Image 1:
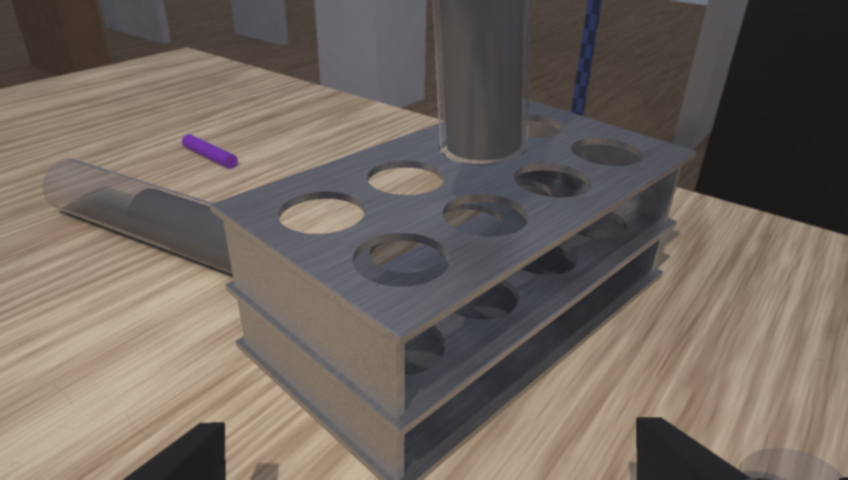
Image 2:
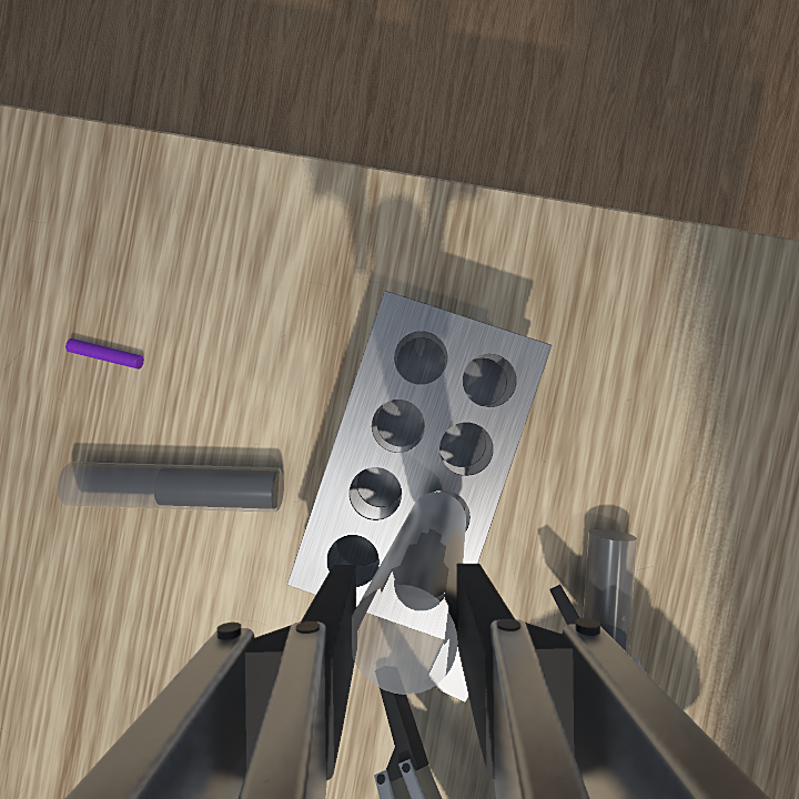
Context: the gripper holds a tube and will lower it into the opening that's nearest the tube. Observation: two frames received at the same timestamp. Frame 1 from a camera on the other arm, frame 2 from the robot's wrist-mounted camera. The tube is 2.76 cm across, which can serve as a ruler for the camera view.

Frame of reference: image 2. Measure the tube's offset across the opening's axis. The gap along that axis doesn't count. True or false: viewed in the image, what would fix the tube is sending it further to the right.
True
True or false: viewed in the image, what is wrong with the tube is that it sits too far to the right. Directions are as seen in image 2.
False
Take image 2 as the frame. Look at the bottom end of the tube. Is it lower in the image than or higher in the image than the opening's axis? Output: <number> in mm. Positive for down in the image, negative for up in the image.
-3.4
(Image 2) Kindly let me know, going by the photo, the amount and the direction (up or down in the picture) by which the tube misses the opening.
Up, 3.4 mm
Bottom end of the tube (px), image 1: [483, 150]
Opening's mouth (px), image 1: [485, 214]
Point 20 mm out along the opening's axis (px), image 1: [490, 158]
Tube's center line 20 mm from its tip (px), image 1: [482, 87]
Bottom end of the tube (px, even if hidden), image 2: [437, 519]
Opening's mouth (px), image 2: [443, 517]
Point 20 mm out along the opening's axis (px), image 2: [444, 526]
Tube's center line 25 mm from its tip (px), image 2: [434, 532]
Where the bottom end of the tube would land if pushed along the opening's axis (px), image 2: [436, 510]
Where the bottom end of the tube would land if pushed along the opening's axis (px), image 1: [479, 207]
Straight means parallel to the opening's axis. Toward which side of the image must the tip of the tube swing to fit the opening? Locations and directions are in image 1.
Left
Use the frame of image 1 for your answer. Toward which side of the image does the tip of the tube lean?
Right
